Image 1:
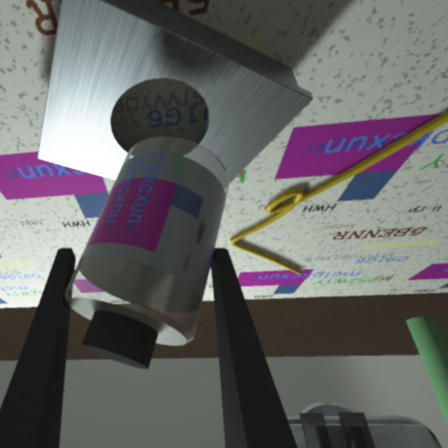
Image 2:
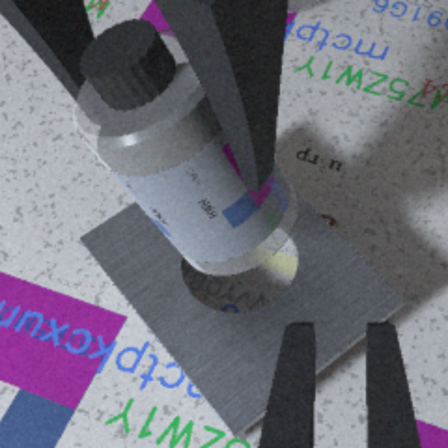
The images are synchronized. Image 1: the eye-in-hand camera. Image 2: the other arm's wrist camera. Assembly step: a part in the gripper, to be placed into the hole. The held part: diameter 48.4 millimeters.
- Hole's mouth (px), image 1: (159, 125)
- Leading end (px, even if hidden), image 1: (176, 175)
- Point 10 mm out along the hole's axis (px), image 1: (160, 139)
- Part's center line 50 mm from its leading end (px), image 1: (143, 272)
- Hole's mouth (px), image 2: (239, 260)
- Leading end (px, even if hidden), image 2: (240, 225)
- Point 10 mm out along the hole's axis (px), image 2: (236, 248)
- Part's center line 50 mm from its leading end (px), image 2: (175, 131)
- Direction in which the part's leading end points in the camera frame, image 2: [0.30, 0.49, 0.82]
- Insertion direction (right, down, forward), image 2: [0.02, 0.42, 0.91]
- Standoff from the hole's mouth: 33.2 mm
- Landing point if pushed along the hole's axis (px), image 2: (252, 267)
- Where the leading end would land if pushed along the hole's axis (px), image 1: (172, 126)
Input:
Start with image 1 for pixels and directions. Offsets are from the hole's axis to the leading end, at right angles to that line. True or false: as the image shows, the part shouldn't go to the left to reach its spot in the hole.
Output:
False
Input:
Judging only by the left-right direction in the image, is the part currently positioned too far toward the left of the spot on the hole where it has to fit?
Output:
No
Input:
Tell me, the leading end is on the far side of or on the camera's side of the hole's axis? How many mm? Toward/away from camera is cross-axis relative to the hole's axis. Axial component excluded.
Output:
Far side, 1.3 mm
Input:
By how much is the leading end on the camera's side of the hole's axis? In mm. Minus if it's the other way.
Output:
-1.3
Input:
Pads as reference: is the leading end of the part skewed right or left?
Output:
Right
